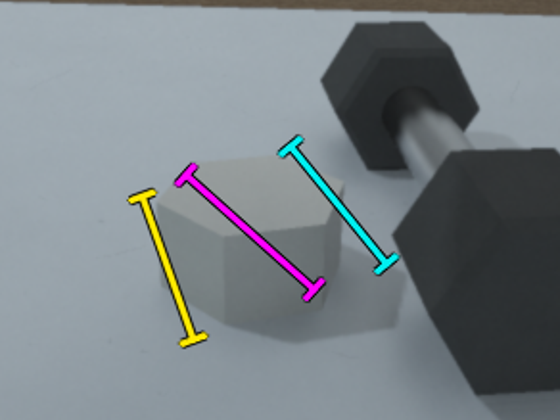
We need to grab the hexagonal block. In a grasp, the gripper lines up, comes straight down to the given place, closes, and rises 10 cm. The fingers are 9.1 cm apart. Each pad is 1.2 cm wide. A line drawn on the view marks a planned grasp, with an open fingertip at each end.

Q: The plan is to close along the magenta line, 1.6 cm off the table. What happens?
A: It's held firmly, and lifts cleanly.
